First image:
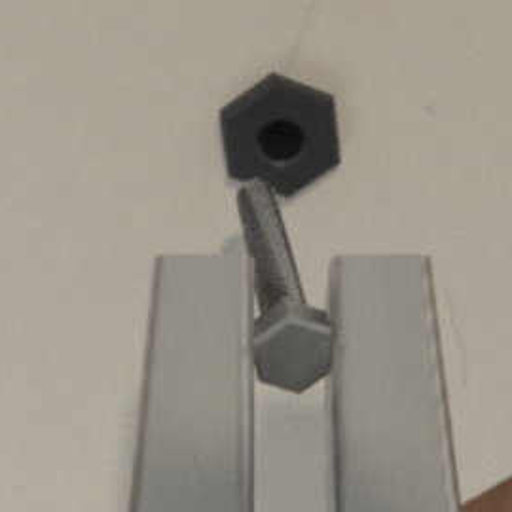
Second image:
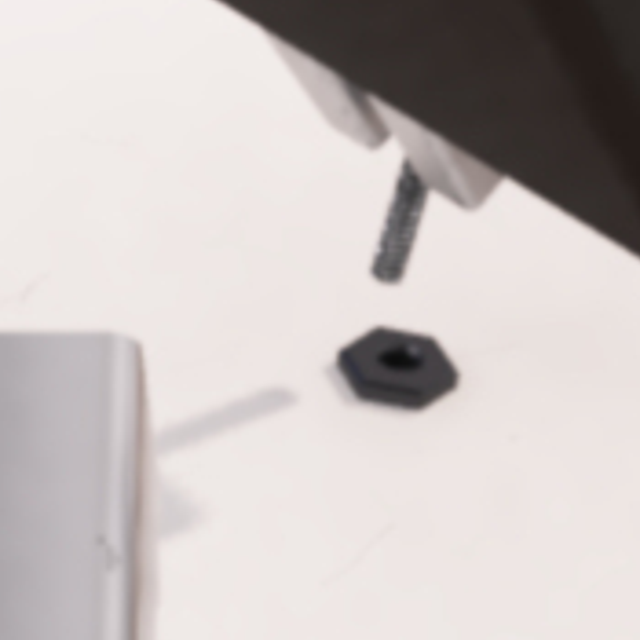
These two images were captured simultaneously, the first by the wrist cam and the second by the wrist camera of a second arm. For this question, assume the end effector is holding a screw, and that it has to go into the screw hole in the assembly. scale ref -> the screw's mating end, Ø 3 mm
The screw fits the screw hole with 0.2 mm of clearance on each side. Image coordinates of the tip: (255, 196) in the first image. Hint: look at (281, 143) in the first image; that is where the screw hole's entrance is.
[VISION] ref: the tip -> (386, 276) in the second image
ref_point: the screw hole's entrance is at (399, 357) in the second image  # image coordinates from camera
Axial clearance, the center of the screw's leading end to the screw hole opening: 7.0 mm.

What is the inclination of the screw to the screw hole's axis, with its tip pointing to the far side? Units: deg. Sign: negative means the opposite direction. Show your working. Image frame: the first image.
Tip at (255, 196)
20 mm back along its center line: (287, 324)
If it were straight, that would be at (264, 347)
The difference has a component of 20.4 px to the near side
At about 13.88 px/mm, that's 20.4 / 13.88 = 1.5 mm
Its rear end leans asin(1.5 / 20) = 4° that way, so its tip points to the far side
So: 4
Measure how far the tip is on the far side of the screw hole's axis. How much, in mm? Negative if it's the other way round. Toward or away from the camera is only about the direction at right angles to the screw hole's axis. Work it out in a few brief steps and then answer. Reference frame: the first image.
The first image: tip at (255, 196), screw hole at (281, 143)
The second image: tip at (386, 276), screw hole at (399, 357)
Let g be the gap along the axis, d the offset away from the first image's camera, and s the offset to the right in the first image
s ≈ -2.2 mm
In the first image it looks 3.6 mm out along the axis: 0.43 g + 0.9 d + 0.02 s = 3.6
In the second image it looks 6.2 mm out along the axis: 0.82 g - 0.46 d - 0.32 s = 6.2
Solving: g = 7.1 mm, d = 0.7 mm
So: 0.7
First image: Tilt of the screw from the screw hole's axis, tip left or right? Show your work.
Tip at (255, 196)
20 mm back along its center line: (287, 324)
If it were straight, that would be at (264, 347)
The difference has a component of 24.5 px right
At about 16.48 px/mm, that's 24.5 / 16.48 = 1.5 mm
Its rear end leans asin(1.5 / 20) = 4° that way, so its tip points left
So: Left
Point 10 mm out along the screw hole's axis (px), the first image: (286, 204)
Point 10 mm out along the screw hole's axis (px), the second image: (418, 254)
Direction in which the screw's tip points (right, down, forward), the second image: [-0.24, 0.79, 0.57]
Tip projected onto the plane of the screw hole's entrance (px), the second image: (373, 348)
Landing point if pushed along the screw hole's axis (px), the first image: (253, 154)
